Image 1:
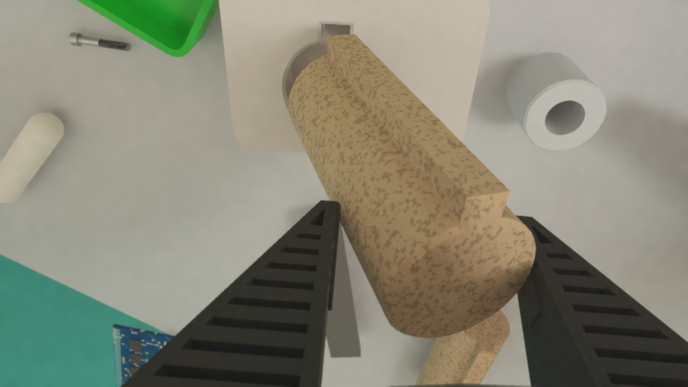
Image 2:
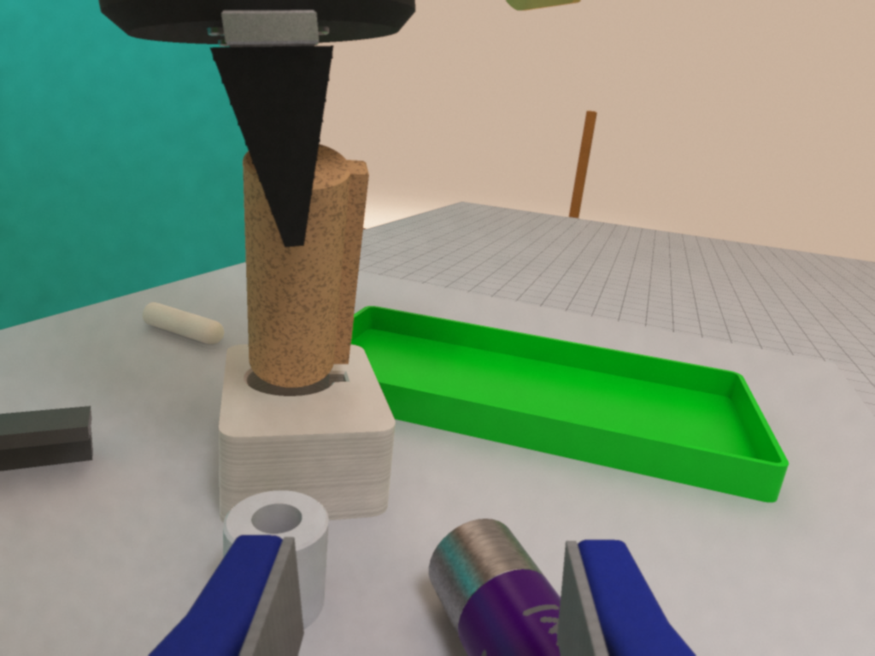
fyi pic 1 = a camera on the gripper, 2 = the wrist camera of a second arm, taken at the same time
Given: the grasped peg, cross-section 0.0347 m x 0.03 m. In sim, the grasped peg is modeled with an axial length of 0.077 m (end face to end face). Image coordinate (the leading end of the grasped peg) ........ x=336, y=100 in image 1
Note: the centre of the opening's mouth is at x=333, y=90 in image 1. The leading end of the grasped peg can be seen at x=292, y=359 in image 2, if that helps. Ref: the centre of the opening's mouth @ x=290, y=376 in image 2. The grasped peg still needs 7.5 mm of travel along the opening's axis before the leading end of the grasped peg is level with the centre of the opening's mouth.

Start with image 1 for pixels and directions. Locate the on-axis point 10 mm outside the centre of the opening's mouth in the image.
x=331, y=104
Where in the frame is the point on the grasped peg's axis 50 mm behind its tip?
x=403, y=197
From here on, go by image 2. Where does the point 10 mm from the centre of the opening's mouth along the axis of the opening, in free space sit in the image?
x=291, y=351
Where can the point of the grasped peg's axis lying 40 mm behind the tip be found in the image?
x=295, y=268
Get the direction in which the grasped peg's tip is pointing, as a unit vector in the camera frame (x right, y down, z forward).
[-0.17, 0.76, 0.63]
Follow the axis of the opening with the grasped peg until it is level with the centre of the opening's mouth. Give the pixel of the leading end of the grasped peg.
x=291, y=378
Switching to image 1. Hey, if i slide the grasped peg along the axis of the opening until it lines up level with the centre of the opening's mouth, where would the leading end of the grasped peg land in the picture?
x=338, y=90
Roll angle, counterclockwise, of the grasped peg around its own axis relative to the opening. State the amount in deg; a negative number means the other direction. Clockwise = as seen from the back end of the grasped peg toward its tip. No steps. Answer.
-1
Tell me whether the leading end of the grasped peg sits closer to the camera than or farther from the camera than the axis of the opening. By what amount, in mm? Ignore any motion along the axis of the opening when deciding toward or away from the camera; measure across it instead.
closer, 0.6 mm
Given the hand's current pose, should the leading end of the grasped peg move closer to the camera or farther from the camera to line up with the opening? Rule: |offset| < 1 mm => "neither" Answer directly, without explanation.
neither
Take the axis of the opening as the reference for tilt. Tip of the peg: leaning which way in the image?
Left
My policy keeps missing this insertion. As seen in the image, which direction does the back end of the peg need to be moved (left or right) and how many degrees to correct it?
Left, 21 degrees
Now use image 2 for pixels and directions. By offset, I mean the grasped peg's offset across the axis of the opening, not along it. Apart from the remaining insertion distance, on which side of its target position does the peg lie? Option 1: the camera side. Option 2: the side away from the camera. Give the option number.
1
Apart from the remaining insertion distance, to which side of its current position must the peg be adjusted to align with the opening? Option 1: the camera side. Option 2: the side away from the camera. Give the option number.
2
